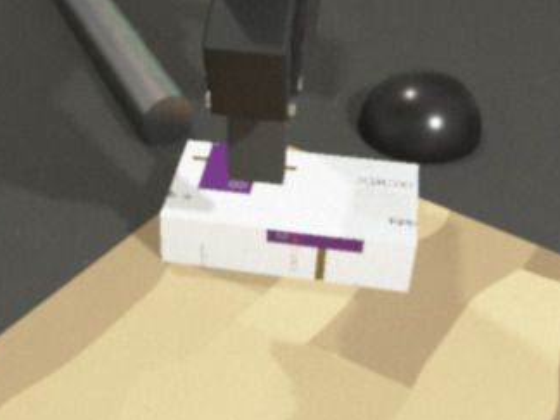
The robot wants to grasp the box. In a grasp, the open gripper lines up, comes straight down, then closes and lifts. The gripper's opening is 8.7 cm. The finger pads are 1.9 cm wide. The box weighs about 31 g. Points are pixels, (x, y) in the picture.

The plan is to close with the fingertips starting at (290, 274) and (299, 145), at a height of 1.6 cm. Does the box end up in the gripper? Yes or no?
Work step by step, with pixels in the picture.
Way in: clear.
The fingers overlap it by 0.7 cm from their tips.
Width at the pads: 5.5 cm
Once gripped, the pads press on it head-on.
Weight: about 31 g
Center of mass: (291, 212), 0.1 cm horizontally from the middle of where it's gripped
The pads can hold that.
Answer: Yes
